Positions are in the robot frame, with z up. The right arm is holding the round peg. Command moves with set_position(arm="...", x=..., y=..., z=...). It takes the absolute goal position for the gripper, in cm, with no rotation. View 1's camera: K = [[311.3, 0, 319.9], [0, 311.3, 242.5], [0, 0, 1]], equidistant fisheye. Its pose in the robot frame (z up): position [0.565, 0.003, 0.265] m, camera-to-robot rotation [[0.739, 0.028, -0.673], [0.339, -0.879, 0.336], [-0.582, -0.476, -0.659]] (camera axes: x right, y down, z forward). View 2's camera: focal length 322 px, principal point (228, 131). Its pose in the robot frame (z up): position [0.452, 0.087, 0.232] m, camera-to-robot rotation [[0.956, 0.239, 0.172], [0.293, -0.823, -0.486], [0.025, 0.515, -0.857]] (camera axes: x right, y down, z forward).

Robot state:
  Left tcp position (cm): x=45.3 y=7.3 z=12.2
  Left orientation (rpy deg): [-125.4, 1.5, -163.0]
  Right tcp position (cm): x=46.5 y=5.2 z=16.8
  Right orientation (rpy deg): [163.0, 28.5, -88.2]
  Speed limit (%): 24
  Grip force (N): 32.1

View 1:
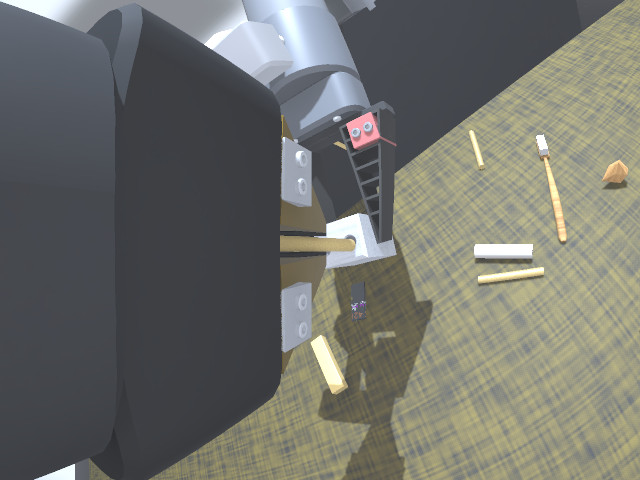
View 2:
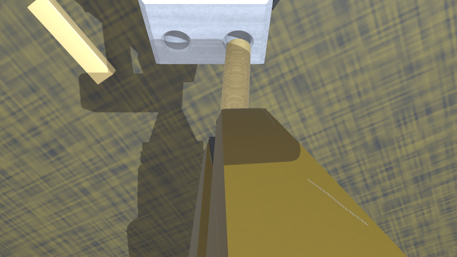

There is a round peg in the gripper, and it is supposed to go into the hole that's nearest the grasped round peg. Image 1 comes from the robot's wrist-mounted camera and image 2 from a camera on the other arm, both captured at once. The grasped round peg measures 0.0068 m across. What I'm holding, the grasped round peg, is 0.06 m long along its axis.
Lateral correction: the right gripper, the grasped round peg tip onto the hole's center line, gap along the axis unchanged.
set_position(arm="right", x=46.4, y=5.3, z=16.9)
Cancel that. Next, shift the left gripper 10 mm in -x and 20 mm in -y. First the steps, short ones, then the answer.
Now at x=45.3 y=7.3 z=12.2
Move by x=-1.0 y=-2.0 z=0.0
x: 45.3 - 1.0 = 44.3
y: 7.3 - 2.0 = 5.3
z: 12.2 + 0.0 = 12.2
=> set_position(arm="left", x=44.3, y=5.3, z=12.2)
